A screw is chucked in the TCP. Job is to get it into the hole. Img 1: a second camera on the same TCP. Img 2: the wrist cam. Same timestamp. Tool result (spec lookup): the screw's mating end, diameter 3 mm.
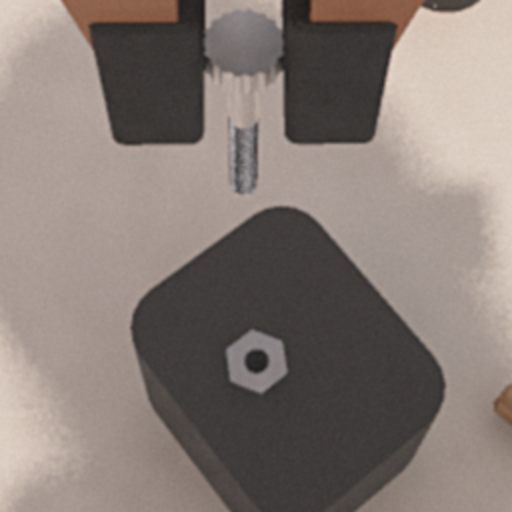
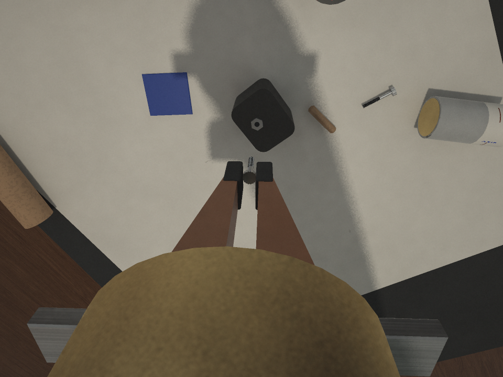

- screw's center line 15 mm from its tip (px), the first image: (243, 111)
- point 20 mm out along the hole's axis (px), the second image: (256, 133)
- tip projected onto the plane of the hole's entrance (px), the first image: (244, 354)
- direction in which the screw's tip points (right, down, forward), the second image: [0.03, -0.44, 0.90]
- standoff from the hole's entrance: 63.6 mm
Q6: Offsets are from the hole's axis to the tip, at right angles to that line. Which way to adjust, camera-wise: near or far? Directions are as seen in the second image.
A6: Far.
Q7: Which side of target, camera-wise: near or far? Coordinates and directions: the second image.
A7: Near.
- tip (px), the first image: (243, 184)
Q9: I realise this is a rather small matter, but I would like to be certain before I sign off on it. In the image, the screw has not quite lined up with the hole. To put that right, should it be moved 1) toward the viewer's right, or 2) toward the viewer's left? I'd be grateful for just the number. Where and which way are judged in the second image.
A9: 1
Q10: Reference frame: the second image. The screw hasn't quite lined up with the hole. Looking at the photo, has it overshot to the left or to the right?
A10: It has overshot to the left.
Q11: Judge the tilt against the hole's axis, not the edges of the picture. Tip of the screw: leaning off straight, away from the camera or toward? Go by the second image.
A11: Away
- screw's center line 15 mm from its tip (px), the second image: (250, 168)
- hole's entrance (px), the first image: (256, 361)
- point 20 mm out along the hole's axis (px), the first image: (257, 320)
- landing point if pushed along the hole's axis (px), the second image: (254, 123)
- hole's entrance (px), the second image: (256, 124)
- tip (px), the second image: (251, 158)
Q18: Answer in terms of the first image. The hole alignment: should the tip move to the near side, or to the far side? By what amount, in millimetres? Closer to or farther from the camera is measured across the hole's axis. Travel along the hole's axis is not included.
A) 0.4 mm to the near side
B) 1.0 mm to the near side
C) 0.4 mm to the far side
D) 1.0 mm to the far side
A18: B
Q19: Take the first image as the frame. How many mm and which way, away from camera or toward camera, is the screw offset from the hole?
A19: 1.0 mm away from the camera.
